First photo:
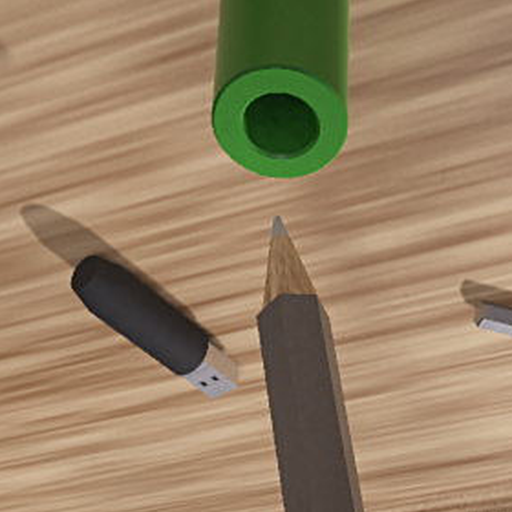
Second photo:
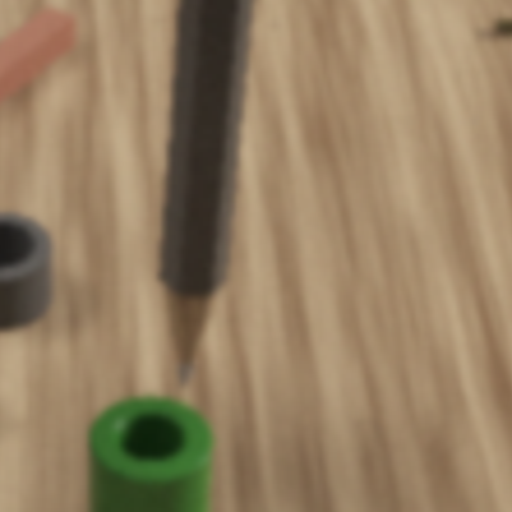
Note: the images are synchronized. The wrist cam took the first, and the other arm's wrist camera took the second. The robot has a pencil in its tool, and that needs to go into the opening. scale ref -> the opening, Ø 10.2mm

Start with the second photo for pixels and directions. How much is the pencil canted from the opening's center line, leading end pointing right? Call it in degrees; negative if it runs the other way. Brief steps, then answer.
Leading end at (183, 384)
50 mm back along its center line: (211, 52)
If it were straight, that would be at (198, 82)
The difference has a component of 12.4 px right
At about 8.02 px/mm, that's 12.4 / 8.02 = 1.5 mm
Its back end leans asin(1.5 / 50) = 2° that way, so its leading end points left
Answer: -2

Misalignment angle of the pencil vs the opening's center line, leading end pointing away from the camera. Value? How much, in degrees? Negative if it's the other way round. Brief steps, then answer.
If it were straight, the pencil would be seen about 48° from end-on
It's seen about 57° from end-on
Its back end leans 57 - 48 = 9° away from the camera, so its leading end points toward the camera
Answer: -9

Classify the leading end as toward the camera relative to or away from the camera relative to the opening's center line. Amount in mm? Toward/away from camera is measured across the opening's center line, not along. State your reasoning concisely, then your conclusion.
The second photo: leading end at (183, 384), opening at (150, 436)
The first photo: leading end at (276, 218), opening at (279, 126)
Let g be the gap along the axis, d the offset away from the second photo's camera, and s the offset to the right in the second photo
s ≈ 4.5 mm
In the second photo it looks 7.4 mm out along the axis: 0.73 g + 0.69 d - 0.01 s = 7.4
In the first photo it looks 0.1 mm across the axis (right is positive): 0.94 d + 0.33 s = 0.1
Solving: g = 11.6 mm, d = -1.5 mm
Answer: 1.5 mm toward

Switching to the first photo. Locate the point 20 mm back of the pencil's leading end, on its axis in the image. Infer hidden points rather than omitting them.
(296, 335)

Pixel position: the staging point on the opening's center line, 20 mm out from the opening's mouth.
(274, 240)

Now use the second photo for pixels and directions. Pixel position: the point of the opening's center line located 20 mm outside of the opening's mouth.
(154, 331)

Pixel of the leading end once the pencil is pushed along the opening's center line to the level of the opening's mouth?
(181, 444)

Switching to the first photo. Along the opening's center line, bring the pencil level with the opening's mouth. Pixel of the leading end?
(279, 155)
